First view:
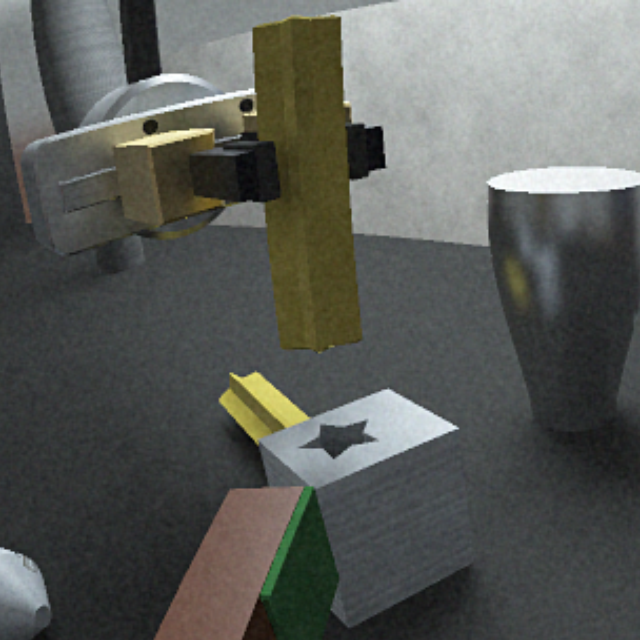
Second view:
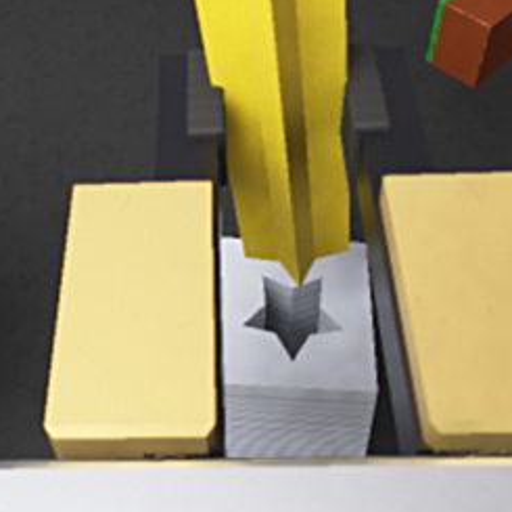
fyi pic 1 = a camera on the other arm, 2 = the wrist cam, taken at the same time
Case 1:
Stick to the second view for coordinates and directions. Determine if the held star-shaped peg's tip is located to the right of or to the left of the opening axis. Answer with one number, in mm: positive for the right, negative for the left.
0
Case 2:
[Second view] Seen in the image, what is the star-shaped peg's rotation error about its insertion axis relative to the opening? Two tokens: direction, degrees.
anticlockwise 4
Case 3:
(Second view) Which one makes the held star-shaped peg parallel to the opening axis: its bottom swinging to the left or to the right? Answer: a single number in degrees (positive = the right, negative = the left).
-4
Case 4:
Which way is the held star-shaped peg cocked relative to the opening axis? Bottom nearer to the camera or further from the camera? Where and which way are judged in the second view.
further
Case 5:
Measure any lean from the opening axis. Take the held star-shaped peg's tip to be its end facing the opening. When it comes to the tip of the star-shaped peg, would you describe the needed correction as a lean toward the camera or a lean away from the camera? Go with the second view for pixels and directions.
Toward
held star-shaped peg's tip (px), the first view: (323, 343)
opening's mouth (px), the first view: (339, 437)
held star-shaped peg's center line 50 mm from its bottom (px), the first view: (305, 154)
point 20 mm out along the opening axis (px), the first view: (327, 372)
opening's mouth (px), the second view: (292, 313)
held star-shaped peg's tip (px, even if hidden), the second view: (295, 241)
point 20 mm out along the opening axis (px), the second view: (294, 265)
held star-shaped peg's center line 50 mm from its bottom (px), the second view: (279, 89)
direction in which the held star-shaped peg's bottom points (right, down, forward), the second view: [0.15, 0.66, 0.74]
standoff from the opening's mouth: 29 mm
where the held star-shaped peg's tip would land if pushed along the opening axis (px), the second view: (292, 312)
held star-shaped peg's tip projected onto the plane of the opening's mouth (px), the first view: (340, 438)
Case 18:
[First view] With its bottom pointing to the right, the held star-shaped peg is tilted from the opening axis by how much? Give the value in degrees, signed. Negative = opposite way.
-3
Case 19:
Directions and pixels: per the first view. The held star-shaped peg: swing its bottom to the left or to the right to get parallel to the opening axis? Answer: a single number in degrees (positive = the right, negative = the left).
3
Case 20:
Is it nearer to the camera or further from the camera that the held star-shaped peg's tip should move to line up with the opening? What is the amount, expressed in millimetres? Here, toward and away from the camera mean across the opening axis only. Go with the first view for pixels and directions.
0 mm
